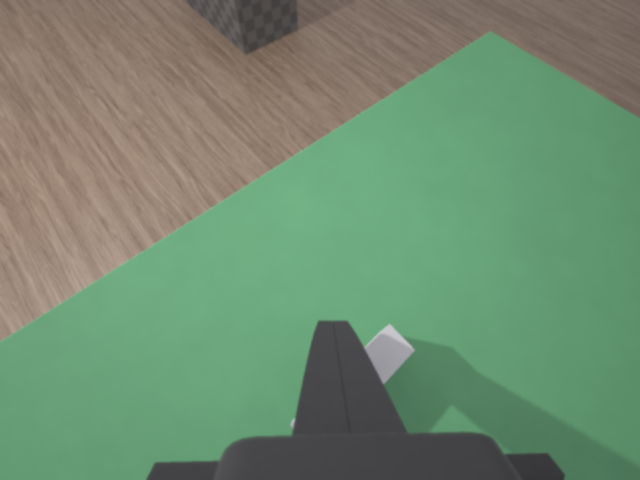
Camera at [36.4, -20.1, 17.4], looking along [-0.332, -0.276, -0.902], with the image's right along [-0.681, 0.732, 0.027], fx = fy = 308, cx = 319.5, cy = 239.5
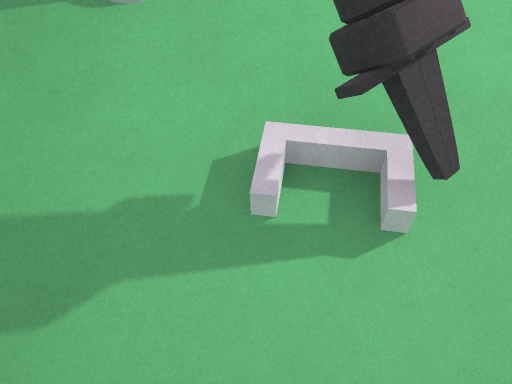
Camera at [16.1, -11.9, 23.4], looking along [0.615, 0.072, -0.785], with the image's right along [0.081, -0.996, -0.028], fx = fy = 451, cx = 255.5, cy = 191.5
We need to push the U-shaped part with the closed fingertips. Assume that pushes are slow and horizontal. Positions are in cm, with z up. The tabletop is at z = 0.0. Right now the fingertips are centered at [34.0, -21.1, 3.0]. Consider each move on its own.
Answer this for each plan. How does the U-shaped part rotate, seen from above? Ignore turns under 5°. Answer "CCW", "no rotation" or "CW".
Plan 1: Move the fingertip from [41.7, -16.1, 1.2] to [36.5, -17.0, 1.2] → CW
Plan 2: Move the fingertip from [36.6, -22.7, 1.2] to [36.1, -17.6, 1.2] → no rotation
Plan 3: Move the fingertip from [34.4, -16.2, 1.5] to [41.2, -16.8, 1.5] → CCW
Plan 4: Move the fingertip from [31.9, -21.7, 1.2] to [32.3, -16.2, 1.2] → CW
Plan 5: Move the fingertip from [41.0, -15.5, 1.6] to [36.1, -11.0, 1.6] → CCW
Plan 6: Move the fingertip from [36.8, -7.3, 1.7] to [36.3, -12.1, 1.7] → no rotation
